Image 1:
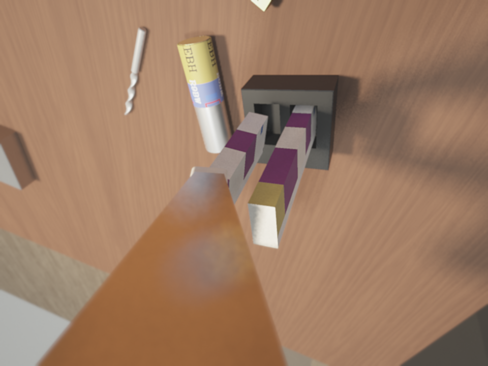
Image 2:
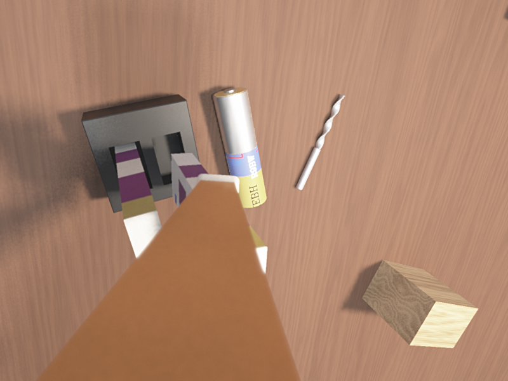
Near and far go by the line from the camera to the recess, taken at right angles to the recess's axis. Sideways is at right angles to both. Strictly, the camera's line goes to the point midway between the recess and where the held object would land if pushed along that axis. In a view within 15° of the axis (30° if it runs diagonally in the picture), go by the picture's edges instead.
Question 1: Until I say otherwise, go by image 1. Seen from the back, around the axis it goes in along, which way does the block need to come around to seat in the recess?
Counterclockwise
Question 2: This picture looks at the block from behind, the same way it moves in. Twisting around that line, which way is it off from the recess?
Clockwise.
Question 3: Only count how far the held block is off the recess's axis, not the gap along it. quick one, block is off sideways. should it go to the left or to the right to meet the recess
to the right
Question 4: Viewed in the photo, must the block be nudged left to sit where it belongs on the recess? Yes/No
No
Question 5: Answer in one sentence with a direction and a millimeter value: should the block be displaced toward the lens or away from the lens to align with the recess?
It should be displaced 2 mm away from the lens.
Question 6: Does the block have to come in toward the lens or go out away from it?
out
